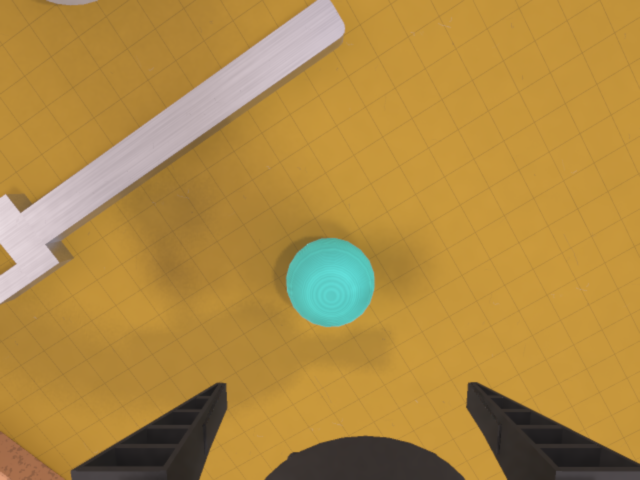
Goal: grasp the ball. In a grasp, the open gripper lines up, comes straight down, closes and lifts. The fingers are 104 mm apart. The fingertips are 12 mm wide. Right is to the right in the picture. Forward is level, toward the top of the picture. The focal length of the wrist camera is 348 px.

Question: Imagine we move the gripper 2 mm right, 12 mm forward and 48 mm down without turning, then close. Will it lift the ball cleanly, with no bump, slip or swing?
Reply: No.
